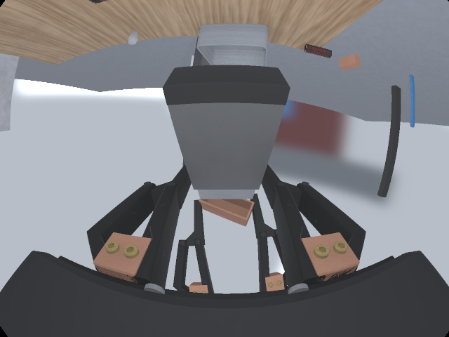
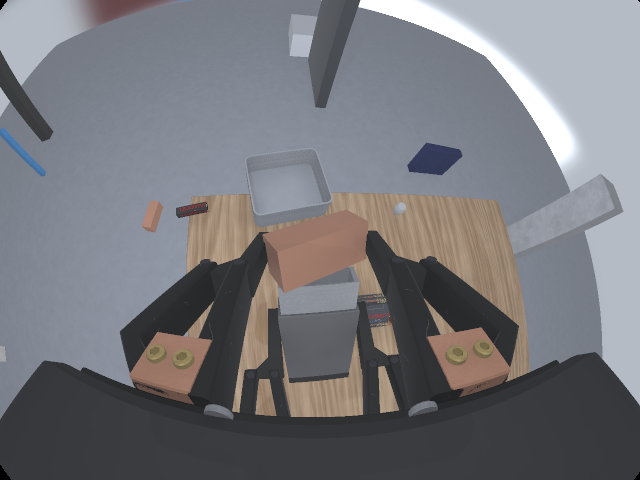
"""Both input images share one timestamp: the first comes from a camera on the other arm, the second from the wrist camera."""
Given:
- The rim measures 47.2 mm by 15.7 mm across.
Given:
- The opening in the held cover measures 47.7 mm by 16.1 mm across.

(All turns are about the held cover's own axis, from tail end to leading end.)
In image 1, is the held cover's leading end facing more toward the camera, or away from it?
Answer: Toward

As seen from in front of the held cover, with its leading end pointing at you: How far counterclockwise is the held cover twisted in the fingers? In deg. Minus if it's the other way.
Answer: -30.5
